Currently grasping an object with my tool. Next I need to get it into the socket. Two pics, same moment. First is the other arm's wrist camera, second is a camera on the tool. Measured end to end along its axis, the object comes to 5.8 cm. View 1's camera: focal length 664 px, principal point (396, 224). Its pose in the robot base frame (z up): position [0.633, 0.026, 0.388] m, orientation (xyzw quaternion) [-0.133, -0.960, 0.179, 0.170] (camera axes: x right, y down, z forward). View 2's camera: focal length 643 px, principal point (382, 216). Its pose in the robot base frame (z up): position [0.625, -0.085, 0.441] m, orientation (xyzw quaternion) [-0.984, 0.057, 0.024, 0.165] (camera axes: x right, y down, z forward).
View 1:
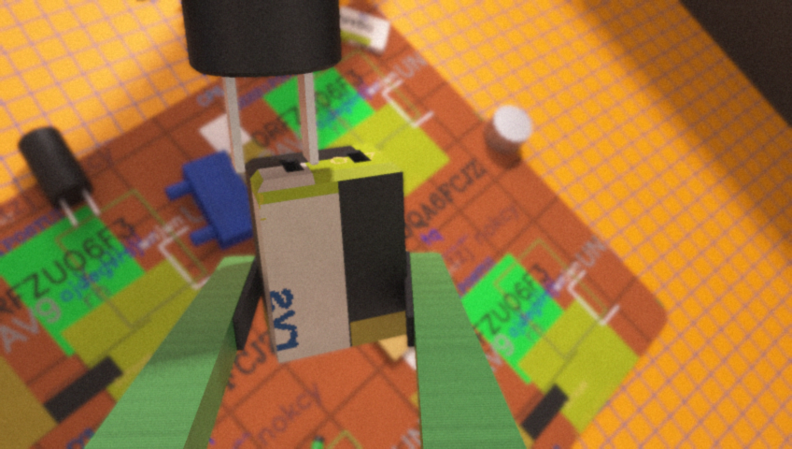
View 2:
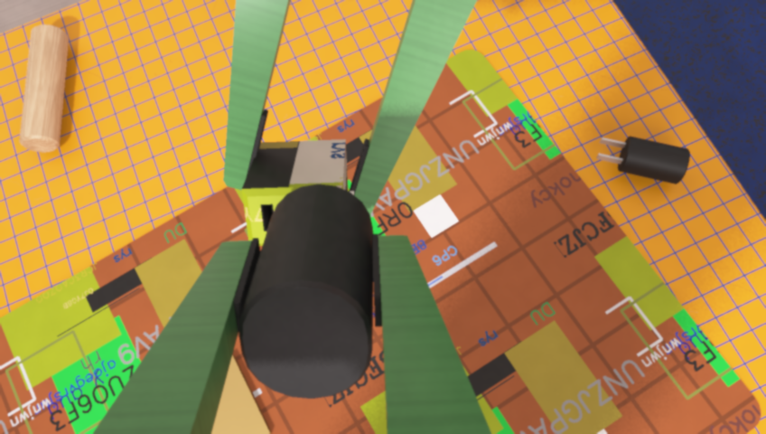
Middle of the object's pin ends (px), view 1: (275, 164)
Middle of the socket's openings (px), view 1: (324, 160)
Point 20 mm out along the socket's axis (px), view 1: (315, 51)
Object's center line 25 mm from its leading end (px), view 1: (261, 15)
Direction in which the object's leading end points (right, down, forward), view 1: [0.02, 0.93, 0.37]
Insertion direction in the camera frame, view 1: [0.04, 0.92, 0.39]
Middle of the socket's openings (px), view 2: (291, 216)
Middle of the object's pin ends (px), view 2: (327, 202)
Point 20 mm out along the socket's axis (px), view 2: (283, 255)
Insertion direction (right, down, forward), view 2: [-0.03, -0.46, 0.89]
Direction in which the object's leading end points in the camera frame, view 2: [-0.01, -0.47, 0.88]
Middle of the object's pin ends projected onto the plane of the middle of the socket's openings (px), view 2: (327, 198)
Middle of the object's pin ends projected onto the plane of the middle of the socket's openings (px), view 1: (276, 175)

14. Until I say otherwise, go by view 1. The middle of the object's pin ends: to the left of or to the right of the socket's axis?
Left

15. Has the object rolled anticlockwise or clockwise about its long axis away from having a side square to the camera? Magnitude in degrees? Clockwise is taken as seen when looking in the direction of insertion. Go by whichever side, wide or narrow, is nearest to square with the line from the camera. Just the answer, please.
Anticlockwise, 8°

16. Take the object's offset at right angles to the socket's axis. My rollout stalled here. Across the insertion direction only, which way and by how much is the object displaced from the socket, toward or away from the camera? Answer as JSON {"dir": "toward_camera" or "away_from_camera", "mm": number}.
{"dir": "toward_camera", "mm": 6.7}

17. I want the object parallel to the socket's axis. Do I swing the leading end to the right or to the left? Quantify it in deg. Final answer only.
Right, 1°
